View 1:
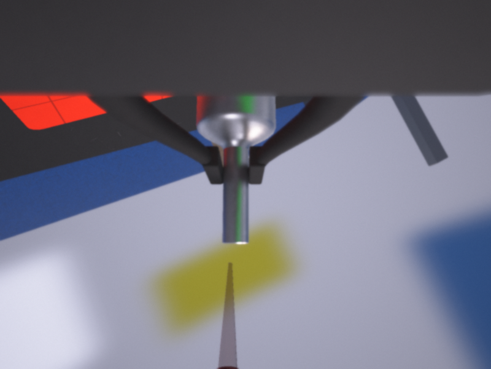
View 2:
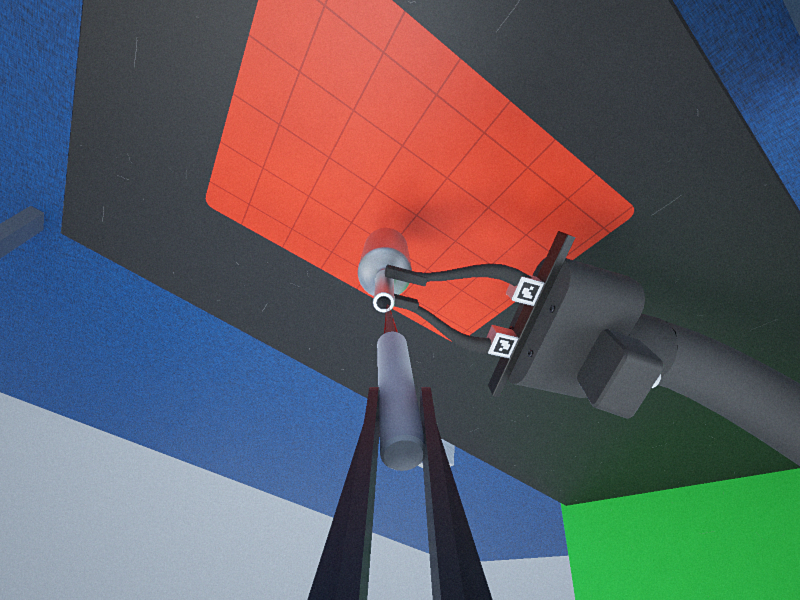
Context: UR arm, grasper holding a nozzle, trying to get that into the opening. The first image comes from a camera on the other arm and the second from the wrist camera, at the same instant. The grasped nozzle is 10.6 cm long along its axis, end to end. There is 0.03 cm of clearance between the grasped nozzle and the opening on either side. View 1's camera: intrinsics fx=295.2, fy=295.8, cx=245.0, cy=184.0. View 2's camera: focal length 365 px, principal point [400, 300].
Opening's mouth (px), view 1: [235, 243]
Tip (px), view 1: [230, 262]
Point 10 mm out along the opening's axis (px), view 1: [235, 266]
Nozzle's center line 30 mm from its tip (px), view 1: [228, 336]
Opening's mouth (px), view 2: [383, 302]
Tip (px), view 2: [387, 305]
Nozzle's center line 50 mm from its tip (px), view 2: [392, 352]
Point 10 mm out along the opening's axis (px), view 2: [383, 309]
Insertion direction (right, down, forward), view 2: [-0.02, -0.37, 0.93]
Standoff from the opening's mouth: 8 mm
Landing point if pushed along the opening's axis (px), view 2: [387, 300]
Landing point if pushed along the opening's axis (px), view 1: [230, 243]
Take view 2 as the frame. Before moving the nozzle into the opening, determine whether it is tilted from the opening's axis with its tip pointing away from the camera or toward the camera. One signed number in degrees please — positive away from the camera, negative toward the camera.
0
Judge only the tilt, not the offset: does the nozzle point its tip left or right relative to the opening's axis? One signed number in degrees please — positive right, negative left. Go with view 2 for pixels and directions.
-3
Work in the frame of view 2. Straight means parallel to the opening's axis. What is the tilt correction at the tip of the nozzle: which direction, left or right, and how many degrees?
Right, 3°
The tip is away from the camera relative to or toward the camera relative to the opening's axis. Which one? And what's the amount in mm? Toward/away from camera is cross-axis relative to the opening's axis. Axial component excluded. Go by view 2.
Toward, 2 mm
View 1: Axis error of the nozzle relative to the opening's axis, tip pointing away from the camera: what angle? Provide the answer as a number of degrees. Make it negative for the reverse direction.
+3
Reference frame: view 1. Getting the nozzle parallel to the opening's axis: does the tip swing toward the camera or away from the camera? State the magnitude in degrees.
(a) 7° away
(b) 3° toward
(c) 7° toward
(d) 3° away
b
